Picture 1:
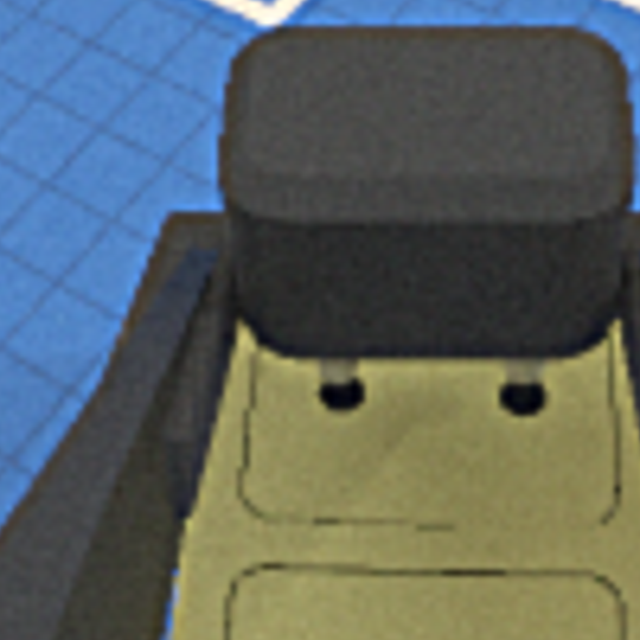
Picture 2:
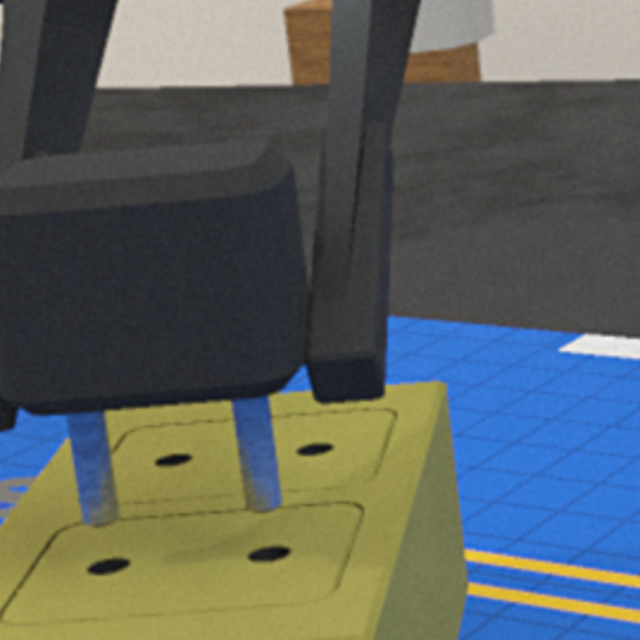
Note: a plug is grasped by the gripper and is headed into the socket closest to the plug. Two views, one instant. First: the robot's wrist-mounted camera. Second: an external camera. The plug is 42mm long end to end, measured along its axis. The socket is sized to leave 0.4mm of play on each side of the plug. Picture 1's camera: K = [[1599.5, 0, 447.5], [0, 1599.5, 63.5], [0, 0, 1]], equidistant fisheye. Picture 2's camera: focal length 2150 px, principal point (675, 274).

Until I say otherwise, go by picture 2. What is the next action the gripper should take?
It's lined up and straight, so guide it straight in.
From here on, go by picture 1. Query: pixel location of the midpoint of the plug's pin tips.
(431, 368)
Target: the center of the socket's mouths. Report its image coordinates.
(432, 395)
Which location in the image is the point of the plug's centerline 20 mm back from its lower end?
(429, 255)
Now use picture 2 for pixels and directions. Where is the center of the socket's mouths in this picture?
(189, 560)
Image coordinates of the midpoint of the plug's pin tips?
(183, 514)
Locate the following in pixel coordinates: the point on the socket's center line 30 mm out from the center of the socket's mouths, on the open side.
(153, 315)
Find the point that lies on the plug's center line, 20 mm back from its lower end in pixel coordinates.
(159, 351)
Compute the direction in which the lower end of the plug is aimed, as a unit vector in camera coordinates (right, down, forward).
[0.08, 0.96, 0.26]
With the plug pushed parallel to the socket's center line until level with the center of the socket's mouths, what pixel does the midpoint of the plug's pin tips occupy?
(190, 559)
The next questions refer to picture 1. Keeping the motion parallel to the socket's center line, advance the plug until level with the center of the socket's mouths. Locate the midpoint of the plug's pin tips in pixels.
(431, 396)
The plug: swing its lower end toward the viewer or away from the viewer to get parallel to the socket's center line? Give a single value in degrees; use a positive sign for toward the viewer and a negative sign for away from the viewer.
0.4
